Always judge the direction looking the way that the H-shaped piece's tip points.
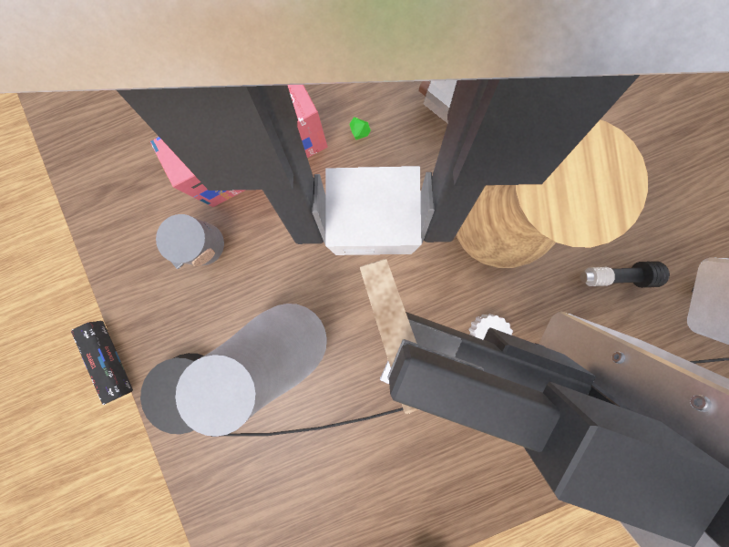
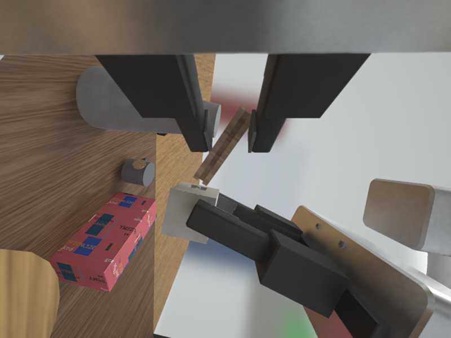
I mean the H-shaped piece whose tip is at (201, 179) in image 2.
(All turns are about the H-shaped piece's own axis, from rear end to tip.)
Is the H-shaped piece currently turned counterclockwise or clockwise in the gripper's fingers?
clockwise
